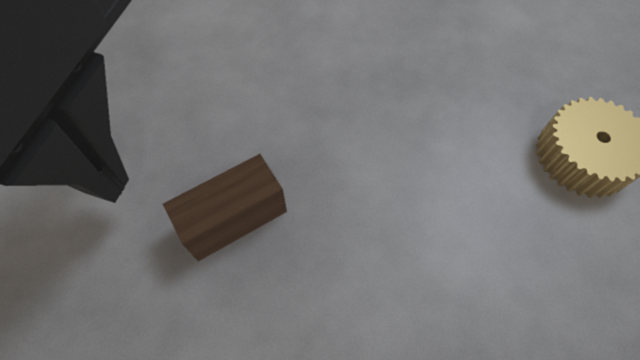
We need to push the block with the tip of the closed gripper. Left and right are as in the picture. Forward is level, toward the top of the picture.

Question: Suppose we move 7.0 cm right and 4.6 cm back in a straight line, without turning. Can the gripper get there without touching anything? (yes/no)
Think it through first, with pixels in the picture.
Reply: Path of the gripper's tip: [107, 186] to [247, 283]
Height above the table: 2.4 cm to 2.4 cm
After 2.4 cm, a finger hits the block at [163, 204].
Answer: no
